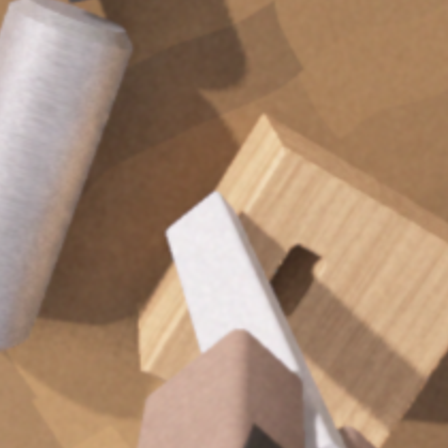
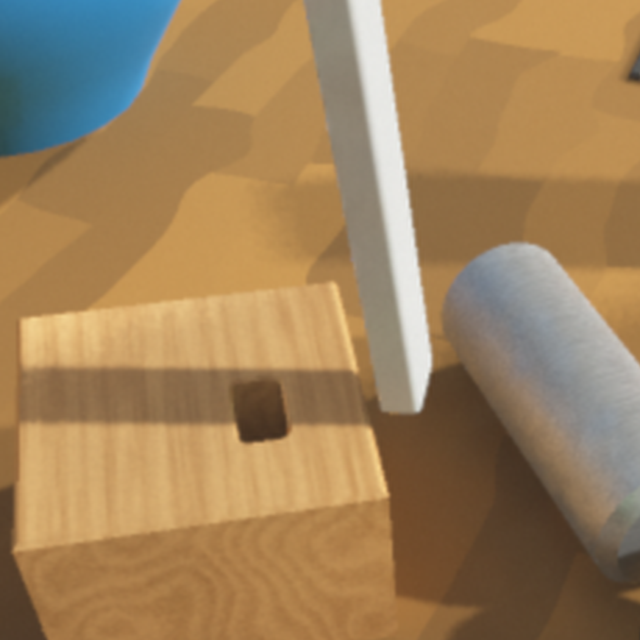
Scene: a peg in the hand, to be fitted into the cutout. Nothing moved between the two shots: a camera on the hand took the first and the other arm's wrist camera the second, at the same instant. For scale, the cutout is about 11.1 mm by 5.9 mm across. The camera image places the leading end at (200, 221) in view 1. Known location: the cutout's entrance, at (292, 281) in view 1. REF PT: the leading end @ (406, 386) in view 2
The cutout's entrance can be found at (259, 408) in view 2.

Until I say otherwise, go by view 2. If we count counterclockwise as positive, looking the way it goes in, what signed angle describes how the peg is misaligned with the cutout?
-20°

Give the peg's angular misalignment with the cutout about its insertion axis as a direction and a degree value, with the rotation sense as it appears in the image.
clockwise 20 deg

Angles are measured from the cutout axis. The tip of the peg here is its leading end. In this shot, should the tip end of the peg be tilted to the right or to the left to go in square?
It should be tilted to the left.

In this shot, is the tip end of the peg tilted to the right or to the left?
It's tilted to the right.
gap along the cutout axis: 1.7 mm
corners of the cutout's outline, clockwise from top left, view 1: (295, 242), (327, 260), (288, 320), (256, 302)
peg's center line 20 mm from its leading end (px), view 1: (221, 276)
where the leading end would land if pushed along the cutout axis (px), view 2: (407, 397)

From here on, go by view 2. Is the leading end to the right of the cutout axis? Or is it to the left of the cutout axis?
right

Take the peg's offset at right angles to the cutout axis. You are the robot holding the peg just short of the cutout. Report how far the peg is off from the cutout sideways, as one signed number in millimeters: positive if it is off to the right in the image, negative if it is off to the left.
+17.4 mm
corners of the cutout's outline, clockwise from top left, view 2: (229, 381), (279, 375), (290, 435), (238, 442)
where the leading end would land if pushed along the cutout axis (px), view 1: (200, 218)
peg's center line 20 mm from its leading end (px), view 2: (382, 237)
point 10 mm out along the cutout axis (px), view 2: (247, 338)
